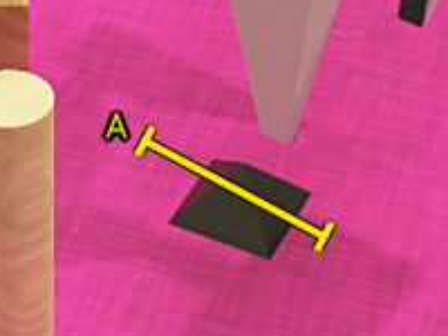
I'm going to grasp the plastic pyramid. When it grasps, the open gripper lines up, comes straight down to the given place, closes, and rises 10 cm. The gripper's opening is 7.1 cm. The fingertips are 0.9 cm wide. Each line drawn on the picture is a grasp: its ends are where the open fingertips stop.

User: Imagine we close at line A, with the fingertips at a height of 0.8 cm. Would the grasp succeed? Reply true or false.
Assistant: false
